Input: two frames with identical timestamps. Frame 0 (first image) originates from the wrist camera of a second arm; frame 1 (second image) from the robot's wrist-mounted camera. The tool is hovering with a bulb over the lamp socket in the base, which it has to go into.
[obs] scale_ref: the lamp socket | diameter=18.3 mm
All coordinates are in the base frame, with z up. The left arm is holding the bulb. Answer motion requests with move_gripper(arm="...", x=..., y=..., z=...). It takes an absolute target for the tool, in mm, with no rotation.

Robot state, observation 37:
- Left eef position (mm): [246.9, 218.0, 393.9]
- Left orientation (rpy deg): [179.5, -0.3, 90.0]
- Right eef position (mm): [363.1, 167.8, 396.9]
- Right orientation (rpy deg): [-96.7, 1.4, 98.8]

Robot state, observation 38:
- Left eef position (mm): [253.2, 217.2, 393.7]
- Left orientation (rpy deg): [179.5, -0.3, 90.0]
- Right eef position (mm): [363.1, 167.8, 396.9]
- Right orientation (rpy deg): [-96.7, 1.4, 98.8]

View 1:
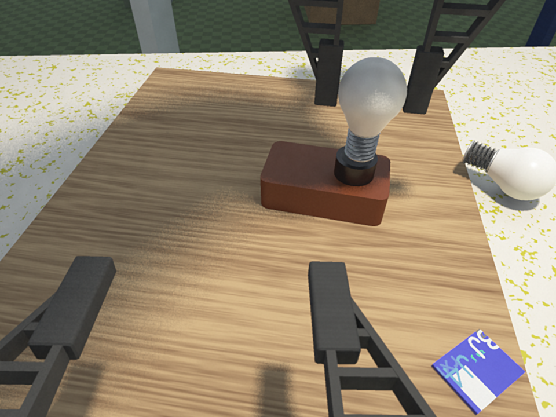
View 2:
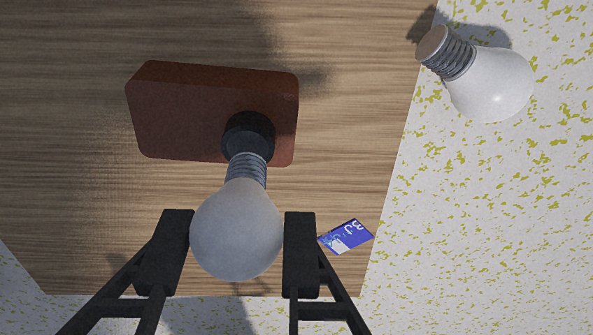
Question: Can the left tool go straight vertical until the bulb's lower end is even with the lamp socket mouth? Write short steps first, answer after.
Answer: Now at [253.2, 217.2, 393.7]
Move by [0.0, 0.0, -6.2]
x: 253.2 + 0.0 = 253.2
y: 217.2 + 0.0 = 217.2
z: 393.7 - 6.2 = 387.5
Final answer: move_gripper(arm="left", x=253.2, y=217.2, z=387.5)
